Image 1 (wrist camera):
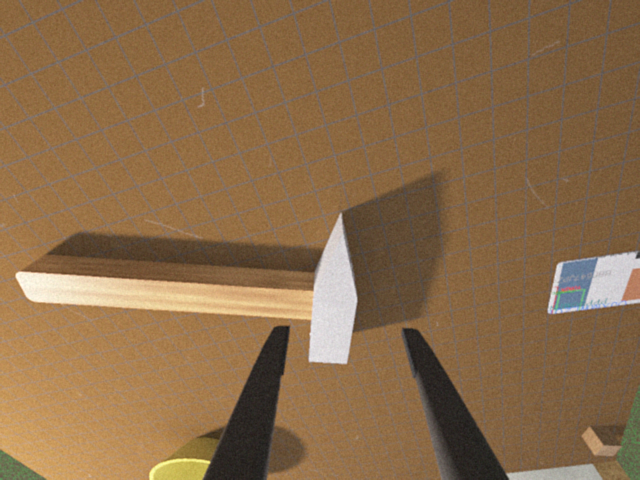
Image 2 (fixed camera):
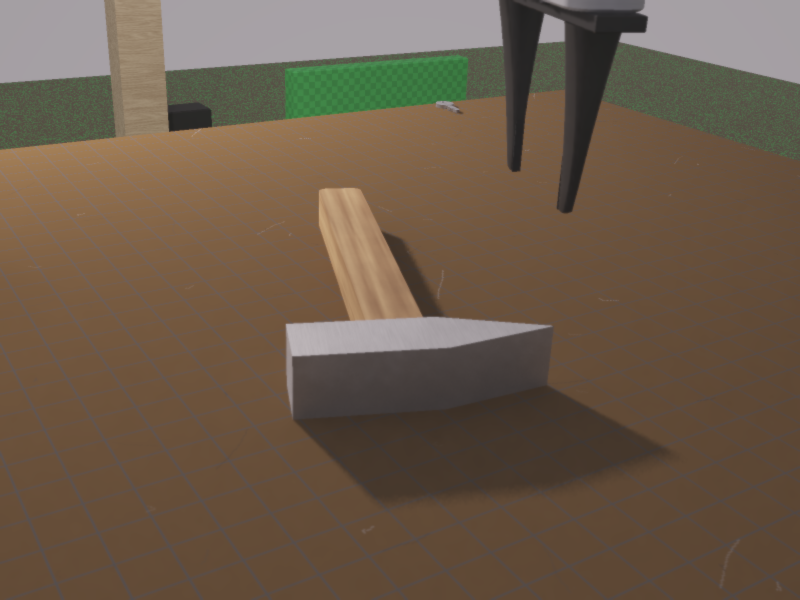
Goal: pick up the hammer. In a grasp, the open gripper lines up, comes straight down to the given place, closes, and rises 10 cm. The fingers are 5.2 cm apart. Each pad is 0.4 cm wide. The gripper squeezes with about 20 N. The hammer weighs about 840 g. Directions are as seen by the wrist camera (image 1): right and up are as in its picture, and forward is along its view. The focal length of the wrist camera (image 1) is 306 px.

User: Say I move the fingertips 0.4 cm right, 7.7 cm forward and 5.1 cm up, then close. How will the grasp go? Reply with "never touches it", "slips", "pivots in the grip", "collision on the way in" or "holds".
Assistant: pivots in the grip
